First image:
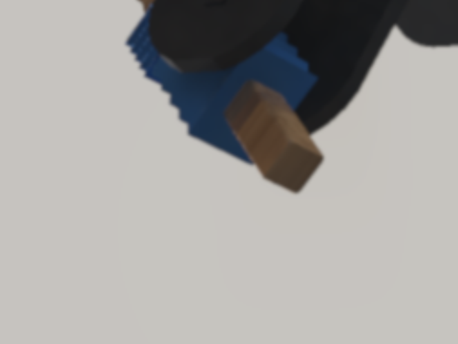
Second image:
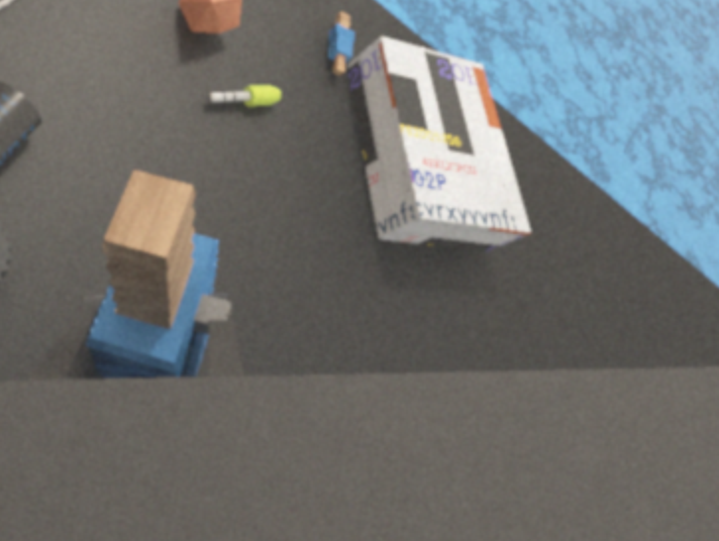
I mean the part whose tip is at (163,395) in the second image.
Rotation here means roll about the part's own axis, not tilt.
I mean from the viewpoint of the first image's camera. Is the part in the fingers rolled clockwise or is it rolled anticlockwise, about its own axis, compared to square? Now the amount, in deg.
anticlockwise, 17°

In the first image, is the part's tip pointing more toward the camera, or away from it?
toward

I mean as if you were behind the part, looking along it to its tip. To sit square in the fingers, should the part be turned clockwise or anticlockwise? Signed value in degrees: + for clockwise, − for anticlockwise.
-17

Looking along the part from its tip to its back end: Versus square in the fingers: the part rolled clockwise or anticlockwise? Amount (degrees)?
anticlockwise, 17°

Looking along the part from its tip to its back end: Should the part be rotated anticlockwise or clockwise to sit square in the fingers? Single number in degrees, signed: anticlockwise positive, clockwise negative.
-17

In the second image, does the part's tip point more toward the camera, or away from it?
away
